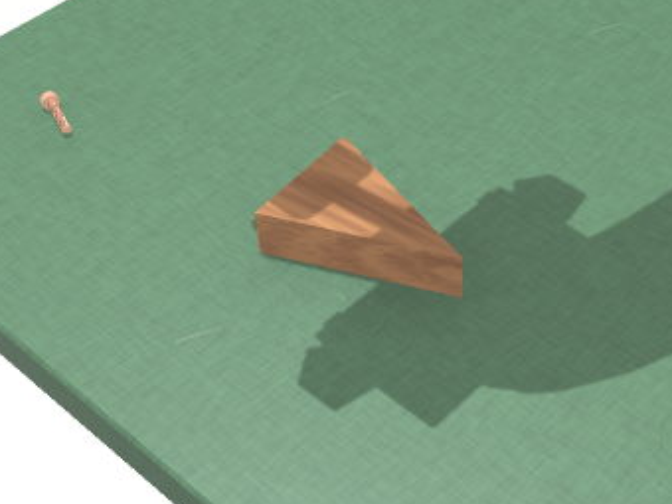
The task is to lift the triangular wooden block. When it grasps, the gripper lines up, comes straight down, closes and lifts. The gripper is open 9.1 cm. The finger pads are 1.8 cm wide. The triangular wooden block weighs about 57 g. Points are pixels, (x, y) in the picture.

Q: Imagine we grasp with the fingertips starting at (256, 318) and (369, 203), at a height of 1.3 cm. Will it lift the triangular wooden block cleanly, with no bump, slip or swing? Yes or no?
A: No
